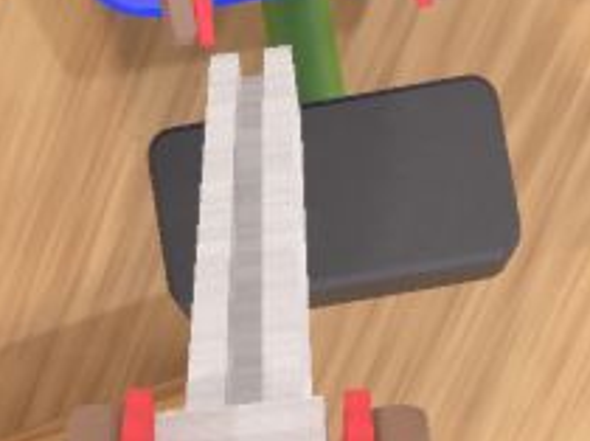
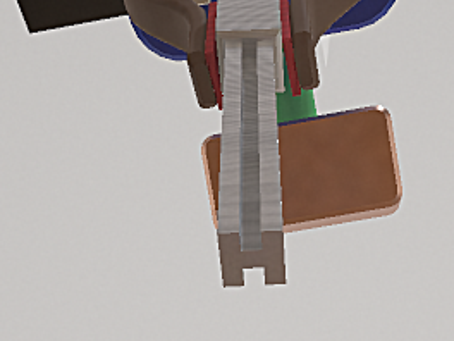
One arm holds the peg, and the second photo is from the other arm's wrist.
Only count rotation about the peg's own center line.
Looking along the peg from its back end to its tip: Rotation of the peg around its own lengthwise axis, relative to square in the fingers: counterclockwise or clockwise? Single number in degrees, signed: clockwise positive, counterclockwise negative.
-8.0
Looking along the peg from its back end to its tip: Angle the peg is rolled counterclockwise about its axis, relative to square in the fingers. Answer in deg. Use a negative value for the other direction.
+8.0
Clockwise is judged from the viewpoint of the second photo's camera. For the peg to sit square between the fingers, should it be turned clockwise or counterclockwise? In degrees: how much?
8.0 degrees counterclockwise
